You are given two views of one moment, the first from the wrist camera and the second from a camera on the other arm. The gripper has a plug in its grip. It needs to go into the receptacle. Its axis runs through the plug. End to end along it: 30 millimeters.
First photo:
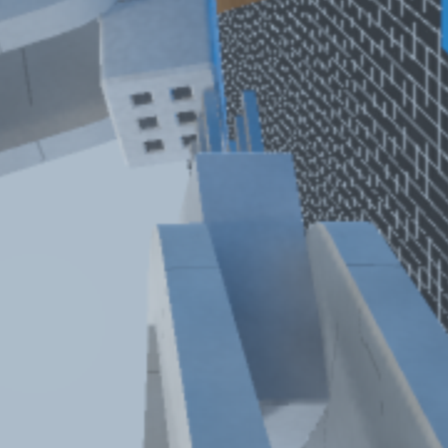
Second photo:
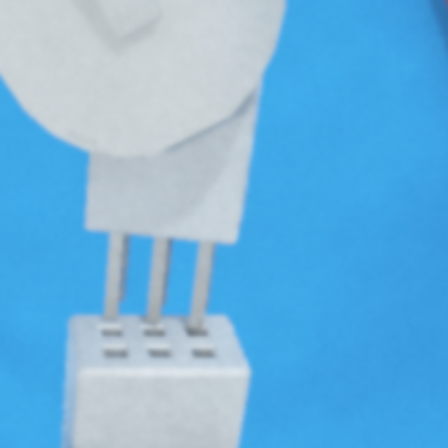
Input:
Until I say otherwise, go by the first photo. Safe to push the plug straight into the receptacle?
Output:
No. Tilt the plug's rear end 2 degrees left, pivoting on its leading end. Turn it 16 degrees counterclockwise, as seen from its rear end. Move the plug 4.7 mm left. Then push it straight in.
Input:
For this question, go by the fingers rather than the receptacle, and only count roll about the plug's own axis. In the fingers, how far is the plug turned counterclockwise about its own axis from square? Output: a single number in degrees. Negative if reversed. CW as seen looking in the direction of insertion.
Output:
-4
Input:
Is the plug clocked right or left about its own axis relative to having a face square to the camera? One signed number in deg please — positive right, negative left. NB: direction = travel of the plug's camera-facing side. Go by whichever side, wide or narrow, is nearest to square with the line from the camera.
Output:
15
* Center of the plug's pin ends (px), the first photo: (220, 120)
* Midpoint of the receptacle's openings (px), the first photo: (167, 121)
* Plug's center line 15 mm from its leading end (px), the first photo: (240, 263)
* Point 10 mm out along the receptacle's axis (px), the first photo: (173, 214)
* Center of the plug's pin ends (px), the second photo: (156, 311)
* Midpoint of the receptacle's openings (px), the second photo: (156, 340)
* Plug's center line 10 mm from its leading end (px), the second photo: (168, 192)
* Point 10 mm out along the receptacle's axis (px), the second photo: (170, 220)
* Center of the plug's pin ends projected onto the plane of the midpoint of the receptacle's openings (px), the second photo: (156, 314)
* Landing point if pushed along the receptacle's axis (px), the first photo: (220, 117)
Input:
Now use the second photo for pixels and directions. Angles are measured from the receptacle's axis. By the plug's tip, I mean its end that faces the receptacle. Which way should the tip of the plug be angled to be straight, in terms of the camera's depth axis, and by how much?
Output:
Away from the camera, 2°
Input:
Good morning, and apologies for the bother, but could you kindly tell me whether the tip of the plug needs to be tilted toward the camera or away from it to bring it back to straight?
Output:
Away
